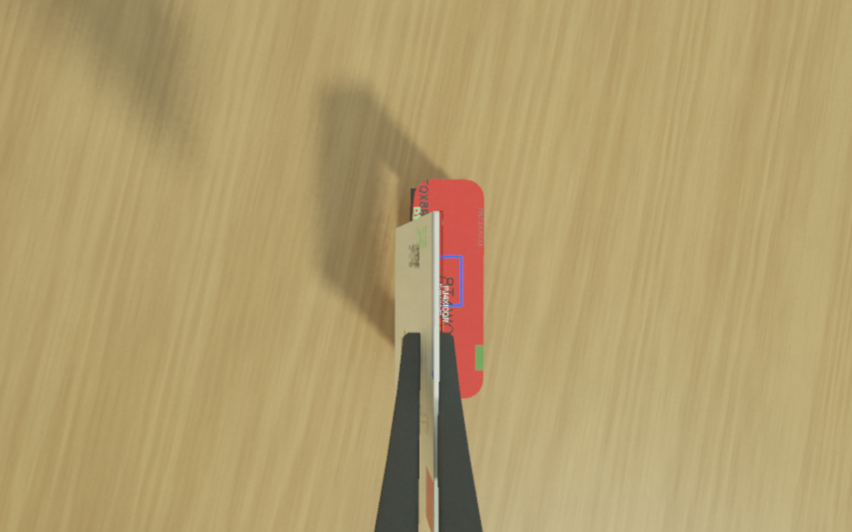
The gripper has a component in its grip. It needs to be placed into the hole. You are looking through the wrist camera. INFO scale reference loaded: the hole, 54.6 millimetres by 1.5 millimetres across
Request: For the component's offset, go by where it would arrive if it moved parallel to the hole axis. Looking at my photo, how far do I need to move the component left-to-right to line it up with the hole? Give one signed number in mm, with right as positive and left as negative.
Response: +14.4 mm

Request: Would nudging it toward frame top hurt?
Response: No

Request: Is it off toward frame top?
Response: No

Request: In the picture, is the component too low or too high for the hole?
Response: It's too low in the picture.

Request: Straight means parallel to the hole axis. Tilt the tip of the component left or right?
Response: Right

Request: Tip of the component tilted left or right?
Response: Left
